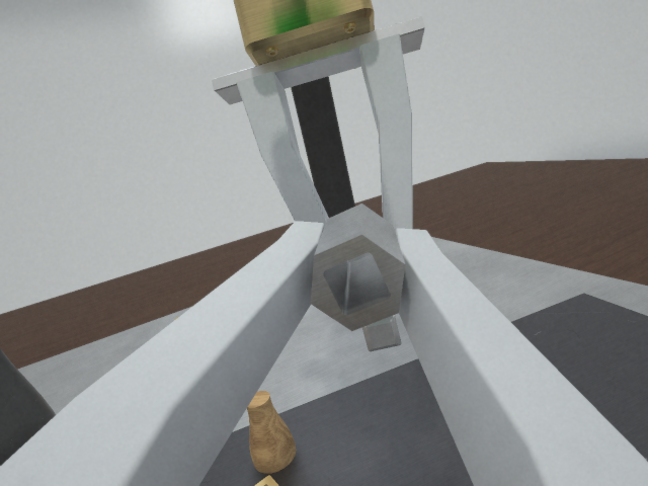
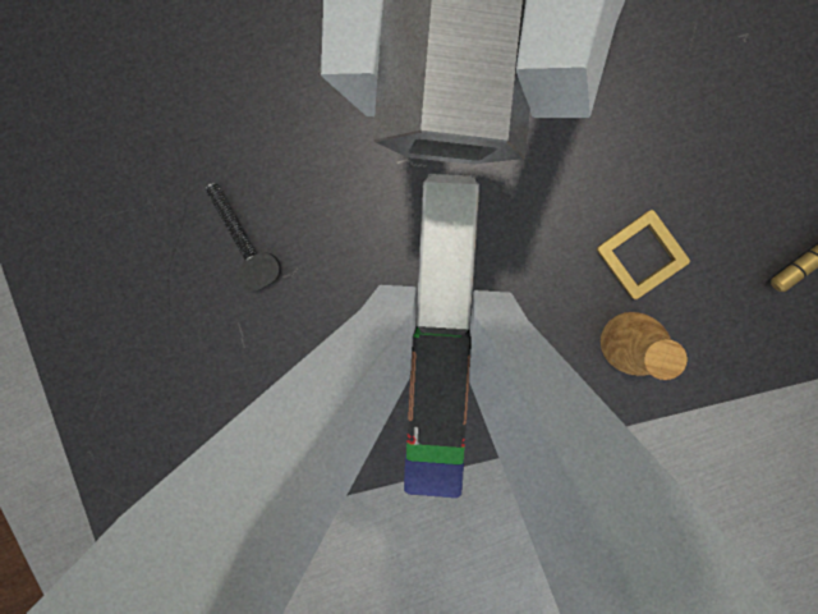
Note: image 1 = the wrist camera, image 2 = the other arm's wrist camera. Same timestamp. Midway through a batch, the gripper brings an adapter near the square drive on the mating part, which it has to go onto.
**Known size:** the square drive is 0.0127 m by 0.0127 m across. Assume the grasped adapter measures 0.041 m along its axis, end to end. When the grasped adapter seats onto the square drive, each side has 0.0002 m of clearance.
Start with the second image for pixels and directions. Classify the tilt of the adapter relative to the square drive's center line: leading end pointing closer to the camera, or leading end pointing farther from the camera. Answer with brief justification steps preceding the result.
Leading end at [450, 150]
20 mm back along its center line: [461, 24]
If it were straight, that would be at [458, 21]
The difference has a component of 2.1 px farther from the camera
At about 2.45 px/mm, that's 2.1 / 2.45 = 0.9 mm
Its back end leans asin(0.9 / 20) = 3° that way, so its leading end points closer to the camera
Answer: closer
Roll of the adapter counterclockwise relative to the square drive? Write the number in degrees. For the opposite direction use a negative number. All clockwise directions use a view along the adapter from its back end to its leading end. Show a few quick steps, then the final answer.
Across its leading end, its midline runs from [377, 142] to [520, 158]
Matched to the square drive, that would run from [378, 145] to [523, 156]
So it's rolled about 10° counterclockwise
Answer: 10
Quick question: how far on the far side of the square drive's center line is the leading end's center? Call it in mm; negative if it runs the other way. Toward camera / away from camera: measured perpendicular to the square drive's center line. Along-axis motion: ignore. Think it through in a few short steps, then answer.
The second image: leading end at [450, 150], square drive at [451, 176]
The first image: leading end at [358, 239], square drive at [381, 335]
Let g be the gap along the axis, d the offset away from the second image's camera, and s the offset to the right in the second image
s ≈ -0.6 mm
In the second image it looks 4.2 mm out along the axis: 1.0 g - 0.09 d = 4.2
In the first image it looks -32.7 mm out along the axis: 0.44 g + 0.89 d + 0.09 s = -32.7
Solving: g = 0.9 mm, d = -37.1 mm
Answer: -37.1
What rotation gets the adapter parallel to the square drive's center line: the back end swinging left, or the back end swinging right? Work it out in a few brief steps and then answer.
Leading end at [450, 150]
20 mm back along its center line: [461, 24]
If it were straight, that would be at [458, 21]
The difference has a component of 3.8 px right
At about 6.23 px/mm, that's 3.8 / 6.23 = 0.6 mm
Its back end leans asin(0.6 / 20) = 2° that way, so its leading end points left
Answer: left
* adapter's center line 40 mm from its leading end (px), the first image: [356, 283]
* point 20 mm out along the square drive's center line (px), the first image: [385, 364]
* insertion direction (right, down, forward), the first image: [0.05, -0.22, 0.97]
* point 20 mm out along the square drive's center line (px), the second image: [457, 88]
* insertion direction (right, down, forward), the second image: [-0.05, 0.99, 0.15]
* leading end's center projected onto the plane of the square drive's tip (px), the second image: [450, 155]
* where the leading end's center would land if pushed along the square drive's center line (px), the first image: [358, 239]
